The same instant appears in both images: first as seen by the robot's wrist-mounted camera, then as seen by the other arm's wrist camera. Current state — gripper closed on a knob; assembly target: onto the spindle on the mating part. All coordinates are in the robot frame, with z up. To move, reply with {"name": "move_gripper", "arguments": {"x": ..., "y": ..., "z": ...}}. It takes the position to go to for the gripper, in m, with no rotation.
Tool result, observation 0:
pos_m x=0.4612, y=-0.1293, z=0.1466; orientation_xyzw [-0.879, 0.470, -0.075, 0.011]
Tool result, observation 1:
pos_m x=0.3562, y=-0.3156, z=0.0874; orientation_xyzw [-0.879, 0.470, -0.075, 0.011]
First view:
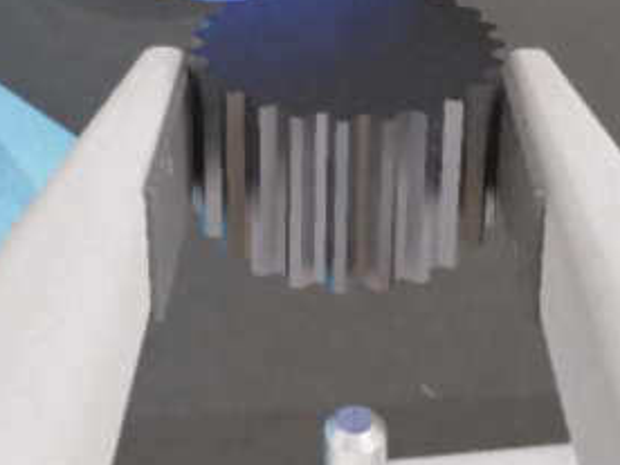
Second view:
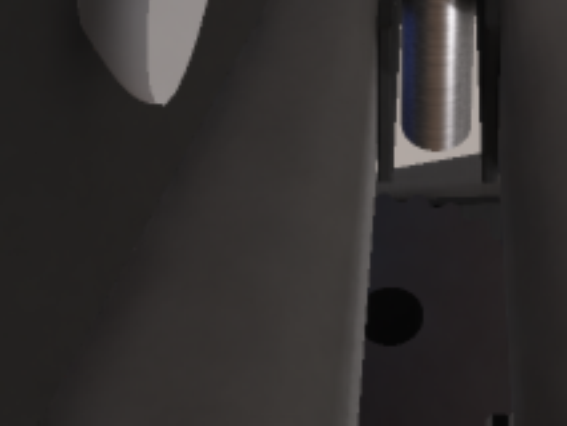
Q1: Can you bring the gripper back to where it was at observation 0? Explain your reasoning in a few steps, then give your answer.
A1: Now at x=0.3562, y=-0.3156, z=0.0874
Move by x=0.1050, y=0.1863, z=0.0592
x: 0.3562 + 0.1050 = 0.4612
y: -0.3156 + 0.1863 = -0.1293
z: 0.0874 + 0.0592 = 0.1466
Answer: {"name": "move_gripper", "arguments": {"x": 0.4612, "y": -0.1293, "z": 0.1466}}
